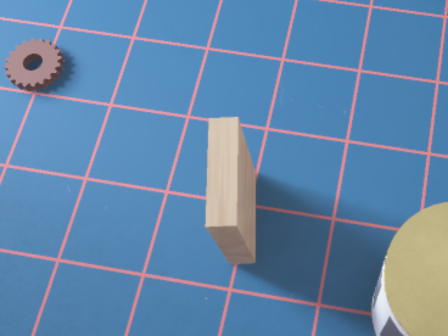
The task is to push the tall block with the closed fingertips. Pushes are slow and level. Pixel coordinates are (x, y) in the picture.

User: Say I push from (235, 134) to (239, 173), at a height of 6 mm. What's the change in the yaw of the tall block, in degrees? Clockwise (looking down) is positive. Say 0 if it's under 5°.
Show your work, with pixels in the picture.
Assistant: In the picture, it goes mostly down.
The center of mass is at (233, 195). Projected to the push's height, it's at (241, 214).
The push's line passes through the center of mass.
Pushing down, through the center of mass, slides it with almost no turn.
Answer: 0
